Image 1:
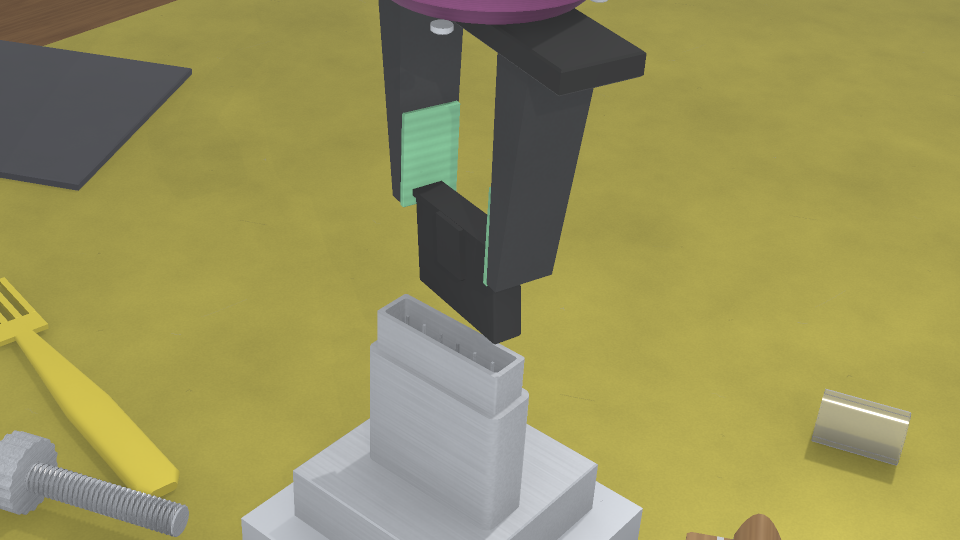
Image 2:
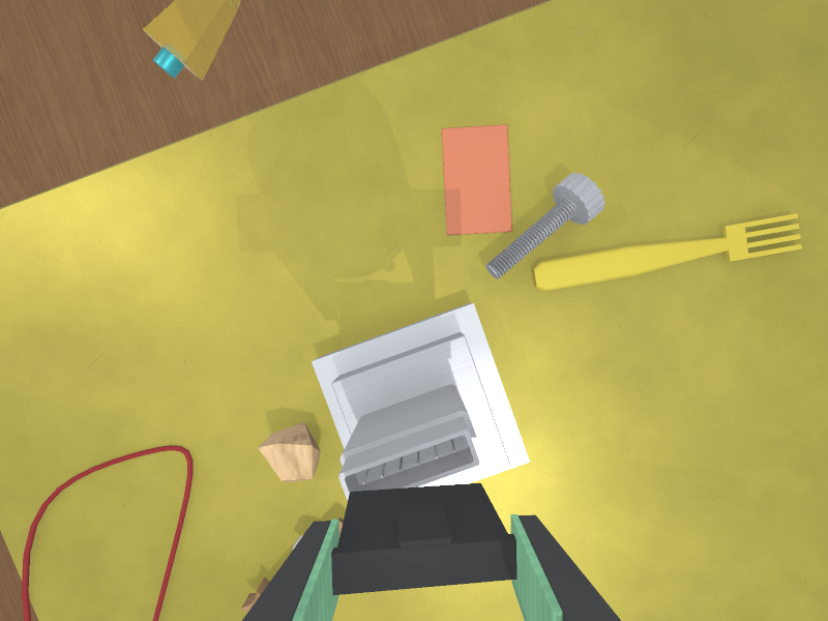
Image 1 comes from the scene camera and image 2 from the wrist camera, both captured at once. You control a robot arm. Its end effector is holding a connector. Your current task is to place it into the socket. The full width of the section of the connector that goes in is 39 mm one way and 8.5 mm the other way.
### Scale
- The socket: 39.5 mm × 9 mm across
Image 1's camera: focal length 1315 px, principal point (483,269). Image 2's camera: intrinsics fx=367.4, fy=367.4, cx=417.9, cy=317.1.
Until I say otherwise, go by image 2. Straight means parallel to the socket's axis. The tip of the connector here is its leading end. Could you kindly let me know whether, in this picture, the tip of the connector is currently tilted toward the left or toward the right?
The tip is tilted toward the left.
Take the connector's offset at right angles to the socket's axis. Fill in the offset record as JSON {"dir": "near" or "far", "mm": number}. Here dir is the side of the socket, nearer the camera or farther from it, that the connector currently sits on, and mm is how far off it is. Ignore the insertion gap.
{"dir": "far", "mm": 6.9}
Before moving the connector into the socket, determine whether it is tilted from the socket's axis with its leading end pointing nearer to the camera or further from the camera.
Further
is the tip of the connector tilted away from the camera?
yes
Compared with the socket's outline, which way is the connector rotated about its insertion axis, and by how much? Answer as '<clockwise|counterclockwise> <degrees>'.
clockwise 18
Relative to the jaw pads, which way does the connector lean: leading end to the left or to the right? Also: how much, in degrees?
Left, 4°
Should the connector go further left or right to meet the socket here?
left
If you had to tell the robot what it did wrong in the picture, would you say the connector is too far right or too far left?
I'd say it's too far right.
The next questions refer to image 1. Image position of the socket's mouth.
(449,334)
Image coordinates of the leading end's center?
(468,306)
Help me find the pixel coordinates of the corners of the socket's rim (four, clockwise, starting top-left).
(383,311), (406,297), (518,358), (496,373)
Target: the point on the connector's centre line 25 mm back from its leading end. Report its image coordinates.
(466,224)
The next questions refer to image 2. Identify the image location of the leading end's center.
(416,501)
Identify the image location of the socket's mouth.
(409,469)
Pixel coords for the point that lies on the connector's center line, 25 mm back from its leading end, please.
(425,557)
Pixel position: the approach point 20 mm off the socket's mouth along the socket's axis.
(406,505)
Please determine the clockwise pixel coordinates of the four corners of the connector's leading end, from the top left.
(349,491), (481,482), (482,510), (350,520)
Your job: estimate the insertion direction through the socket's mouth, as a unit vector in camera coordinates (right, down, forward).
[0.00, -0.04, 1.00]
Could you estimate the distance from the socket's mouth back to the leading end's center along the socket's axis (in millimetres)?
5.3 mm
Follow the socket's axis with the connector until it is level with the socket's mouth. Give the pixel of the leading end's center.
(417,491)
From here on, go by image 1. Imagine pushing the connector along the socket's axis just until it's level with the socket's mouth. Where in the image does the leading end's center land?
(467,322)
